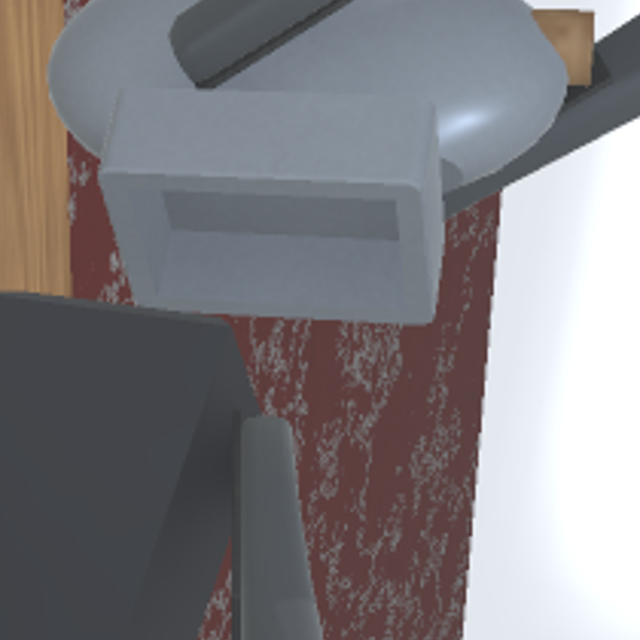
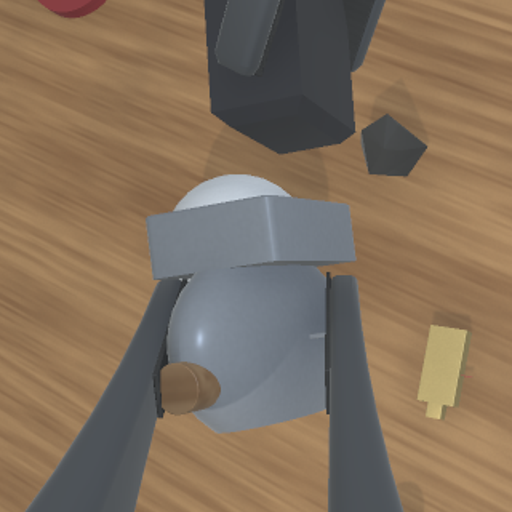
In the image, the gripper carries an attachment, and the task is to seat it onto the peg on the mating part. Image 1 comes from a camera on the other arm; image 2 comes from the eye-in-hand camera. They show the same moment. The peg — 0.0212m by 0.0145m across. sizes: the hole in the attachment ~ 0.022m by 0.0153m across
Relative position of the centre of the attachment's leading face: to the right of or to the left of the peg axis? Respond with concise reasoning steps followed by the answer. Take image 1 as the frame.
Leading end at (270, 251), peg at (132, 341)
Gap along the axis ≈ 12.5 mm
Pushed straight on, it lands at (228, 374)
Its miss has a component of 101.5 px to the right
Scale that way ≈ 12.38 px/mm
Offset = 101.5 / 12.38 = 8.2 mm
=> Right
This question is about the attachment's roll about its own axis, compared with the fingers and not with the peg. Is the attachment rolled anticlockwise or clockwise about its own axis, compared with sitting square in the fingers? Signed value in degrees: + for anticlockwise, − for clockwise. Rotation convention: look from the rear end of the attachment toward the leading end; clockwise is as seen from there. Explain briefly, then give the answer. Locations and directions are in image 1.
Across its leading end, its midline runs from (115, 243) to (429, 259)
Square in the fingers, that would run from (140, 282) to (411, 217)
So it's rolled about 24° anticlockwise
=> 24
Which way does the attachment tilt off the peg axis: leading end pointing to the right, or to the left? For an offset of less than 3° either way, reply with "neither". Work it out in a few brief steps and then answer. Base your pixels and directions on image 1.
Leading end at (270, 251)
20 mm back along its center line: (303, 68)
If it were straight, that would be at (332, 70)
The difference has a component of 27.6 px to the left
At about 11.33 px/mm, that's 27.6 / 11.33 = 2.4 mm
Its rear end leans asin(2.4 / 20) = 7° that way, so its leading end points to the right
=> Right
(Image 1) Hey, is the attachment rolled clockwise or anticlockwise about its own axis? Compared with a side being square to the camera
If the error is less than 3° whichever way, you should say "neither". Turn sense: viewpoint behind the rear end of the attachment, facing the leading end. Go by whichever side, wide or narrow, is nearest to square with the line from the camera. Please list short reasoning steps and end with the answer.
Across its leading end, its midline runs from (115, 243) to (429, 259)
Square to the camera, that would run from (113, 222) to (427, 279)
So it's rolled about 13° clockwise
=> Clockwise
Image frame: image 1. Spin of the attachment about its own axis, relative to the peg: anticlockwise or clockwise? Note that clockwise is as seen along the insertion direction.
Anticlockwise
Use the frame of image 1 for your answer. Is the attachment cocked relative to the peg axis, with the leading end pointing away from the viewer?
No
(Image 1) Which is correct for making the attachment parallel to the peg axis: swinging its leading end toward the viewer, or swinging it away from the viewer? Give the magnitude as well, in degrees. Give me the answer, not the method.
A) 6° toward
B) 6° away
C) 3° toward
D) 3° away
D
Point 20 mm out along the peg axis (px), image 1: (203, 149)
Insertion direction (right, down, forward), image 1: [-0.28, 0.85, -0.45]
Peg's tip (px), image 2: (287, 135)
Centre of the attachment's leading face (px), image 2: (252, 210)
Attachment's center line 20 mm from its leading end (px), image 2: (269, 347)
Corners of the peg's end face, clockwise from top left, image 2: (230, 127), (296, 114), (340, 143), (279, 154)
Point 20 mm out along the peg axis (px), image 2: (296, 265)
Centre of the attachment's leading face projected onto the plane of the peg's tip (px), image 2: (246, 126)
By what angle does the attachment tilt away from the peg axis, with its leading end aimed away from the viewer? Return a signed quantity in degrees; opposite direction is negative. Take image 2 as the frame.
-7
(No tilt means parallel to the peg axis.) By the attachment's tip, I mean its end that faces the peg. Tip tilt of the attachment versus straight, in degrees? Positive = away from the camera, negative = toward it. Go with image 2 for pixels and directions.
-7°
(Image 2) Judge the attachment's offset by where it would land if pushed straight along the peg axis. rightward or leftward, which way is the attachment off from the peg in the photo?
leftward
